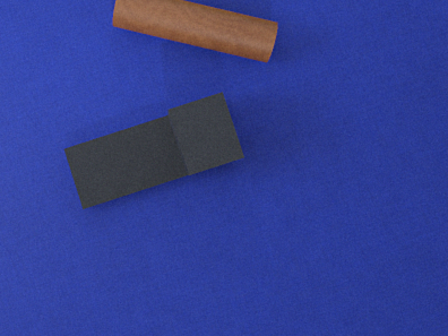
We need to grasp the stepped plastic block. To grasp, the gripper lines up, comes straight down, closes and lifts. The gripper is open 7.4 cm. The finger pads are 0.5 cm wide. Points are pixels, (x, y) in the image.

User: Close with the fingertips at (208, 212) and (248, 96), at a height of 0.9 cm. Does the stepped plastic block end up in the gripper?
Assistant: No.
